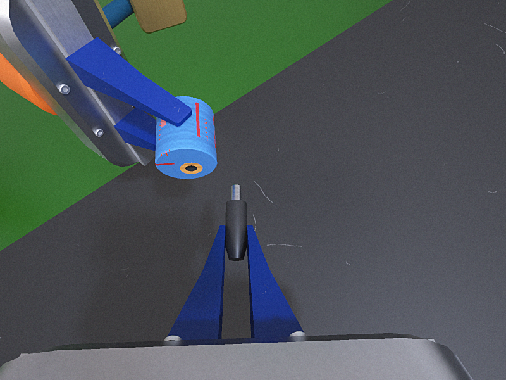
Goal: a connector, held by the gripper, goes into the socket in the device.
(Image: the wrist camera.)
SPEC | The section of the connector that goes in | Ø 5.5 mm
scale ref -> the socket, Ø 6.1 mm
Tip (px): [236, 185]
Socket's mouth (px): [191, 168]
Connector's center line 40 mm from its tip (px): [236, 257]
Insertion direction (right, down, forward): [-0.12, -0.90, 0.42]
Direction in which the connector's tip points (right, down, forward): [-0.03, -0.90, 0.43]
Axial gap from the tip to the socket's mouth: 0.005 m
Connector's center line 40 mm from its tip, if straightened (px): [243, 256]
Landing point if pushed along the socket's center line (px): [235, 177]
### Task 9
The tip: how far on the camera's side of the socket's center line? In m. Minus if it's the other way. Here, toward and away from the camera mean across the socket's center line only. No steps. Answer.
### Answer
-0.013
